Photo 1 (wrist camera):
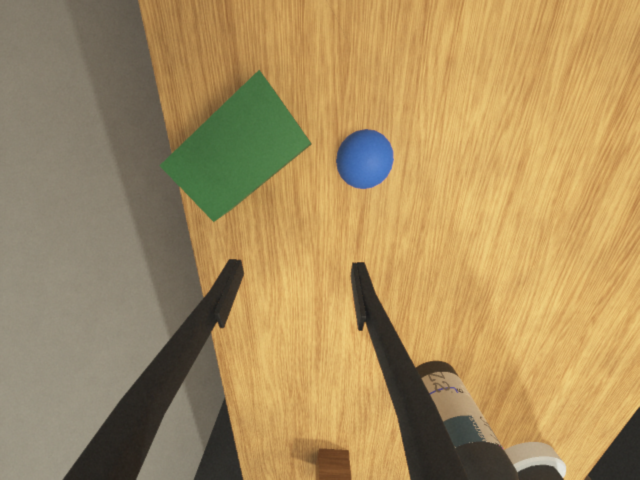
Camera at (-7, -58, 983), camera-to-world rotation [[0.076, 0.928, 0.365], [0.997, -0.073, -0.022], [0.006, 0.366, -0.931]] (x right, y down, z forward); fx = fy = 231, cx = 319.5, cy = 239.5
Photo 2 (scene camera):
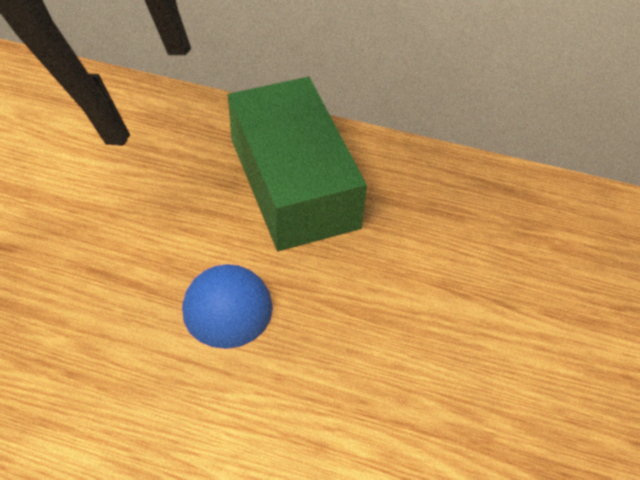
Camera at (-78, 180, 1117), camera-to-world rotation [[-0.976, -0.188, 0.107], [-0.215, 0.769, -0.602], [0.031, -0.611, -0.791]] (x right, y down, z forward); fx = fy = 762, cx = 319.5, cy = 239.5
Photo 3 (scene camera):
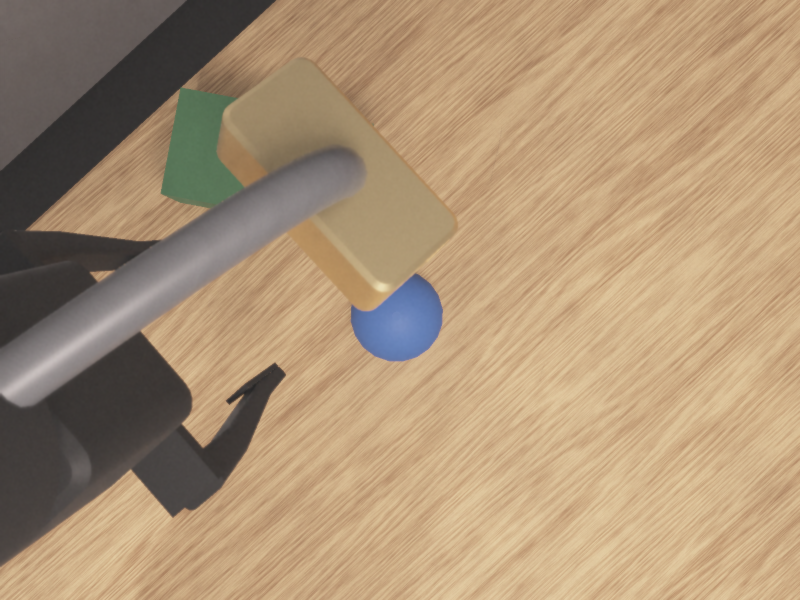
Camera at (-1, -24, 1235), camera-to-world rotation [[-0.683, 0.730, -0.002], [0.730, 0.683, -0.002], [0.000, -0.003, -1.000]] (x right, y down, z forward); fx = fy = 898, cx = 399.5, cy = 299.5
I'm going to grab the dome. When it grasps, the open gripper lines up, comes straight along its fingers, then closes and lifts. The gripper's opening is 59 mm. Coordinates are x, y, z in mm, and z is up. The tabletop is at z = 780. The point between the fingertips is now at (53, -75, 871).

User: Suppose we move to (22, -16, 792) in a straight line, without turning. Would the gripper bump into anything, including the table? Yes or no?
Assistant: No
